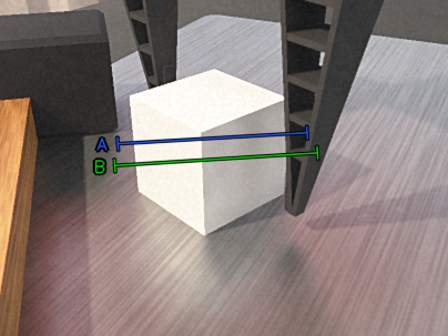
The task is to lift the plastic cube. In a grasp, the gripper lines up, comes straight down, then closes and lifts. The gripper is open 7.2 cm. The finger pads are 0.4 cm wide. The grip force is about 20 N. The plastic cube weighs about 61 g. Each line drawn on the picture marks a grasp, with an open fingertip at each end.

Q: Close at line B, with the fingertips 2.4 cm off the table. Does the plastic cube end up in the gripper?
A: No.
